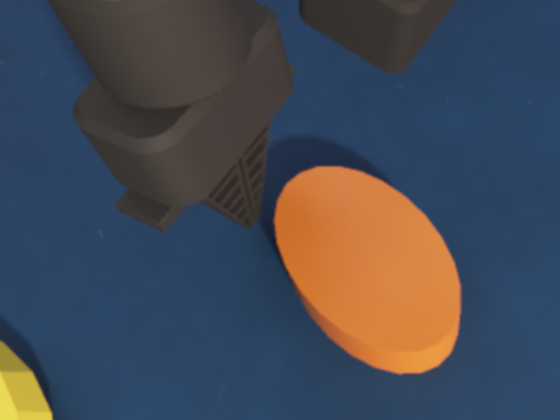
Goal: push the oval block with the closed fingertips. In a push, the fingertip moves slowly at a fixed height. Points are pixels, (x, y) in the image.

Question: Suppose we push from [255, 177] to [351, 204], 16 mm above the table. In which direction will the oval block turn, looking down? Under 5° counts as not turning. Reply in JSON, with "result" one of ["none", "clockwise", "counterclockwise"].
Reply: {"result": "clockwise"}
